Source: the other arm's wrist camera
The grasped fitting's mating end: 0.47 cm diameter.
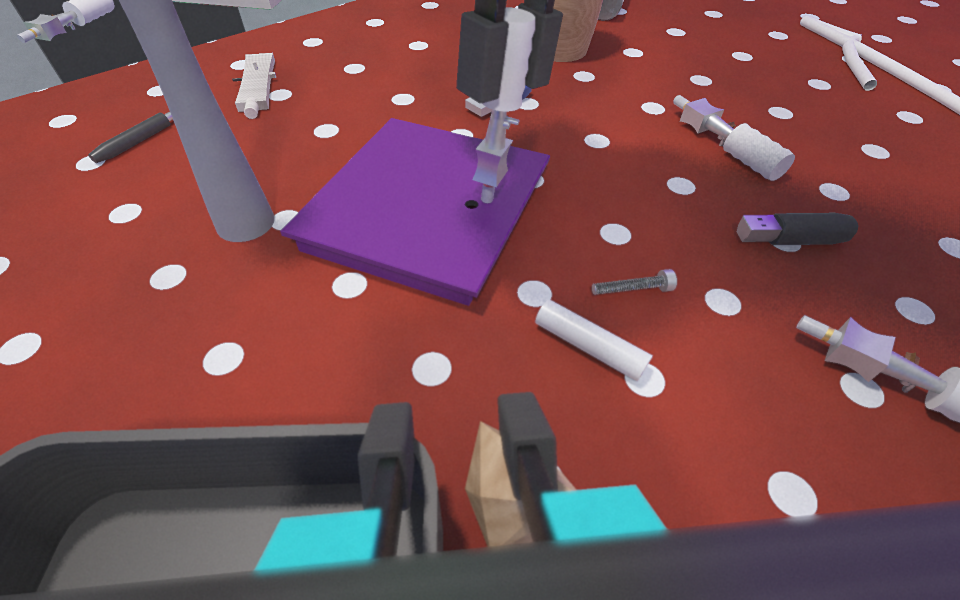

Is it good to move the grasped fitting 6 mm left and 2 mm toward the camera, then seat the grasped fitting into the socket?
Not yet. Tilt the grasped fitting's tail end 5 degrees left and 4 degrees toward the camera, pivoting on its tip. Then make that move, and slide it straight in.
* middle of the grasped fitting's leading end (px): (486, 199)
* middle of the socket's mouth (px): (471, 204)
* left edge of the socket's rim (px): (464, 204)
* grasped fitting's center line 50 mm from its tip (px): (505, 66)
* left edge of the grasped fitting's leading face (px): (480, 199)
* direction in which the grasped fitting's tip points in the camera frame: [-0.10, 0.69, 0.71]
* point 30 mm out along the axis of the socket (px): (472, 133)
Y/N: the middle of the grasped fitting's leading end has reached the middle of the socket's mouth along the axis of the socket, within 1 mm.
yes
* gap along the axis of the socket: 0 mm
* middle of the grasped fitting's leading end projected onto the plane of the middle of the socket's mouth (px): (486, 200)
